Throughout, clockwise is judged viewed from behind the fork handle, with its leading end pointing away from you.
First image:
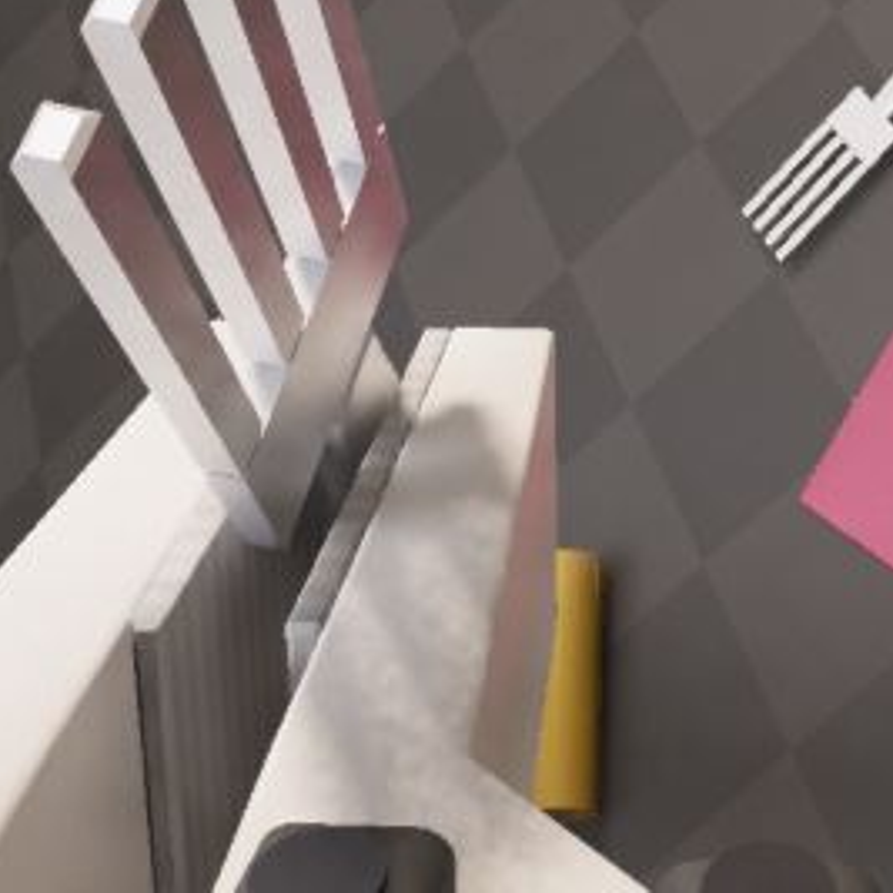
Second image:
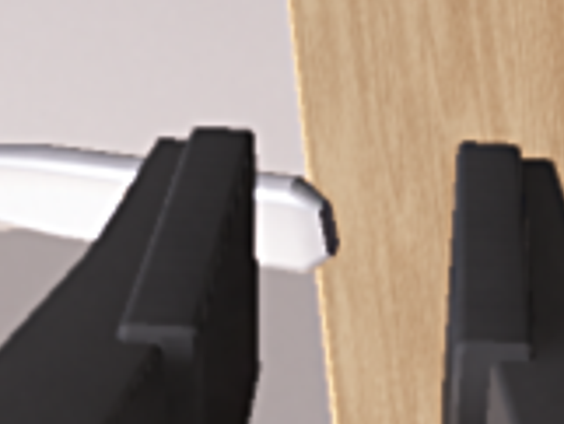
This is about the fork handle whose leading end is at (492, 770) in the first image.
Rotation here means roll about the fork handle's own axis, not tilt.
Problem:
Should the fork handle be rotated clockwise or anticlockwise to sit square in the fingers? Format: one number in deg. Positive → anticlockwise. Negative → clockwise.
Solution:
11
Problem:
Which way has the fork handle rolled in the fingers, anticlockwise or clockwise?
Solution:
Clockwise
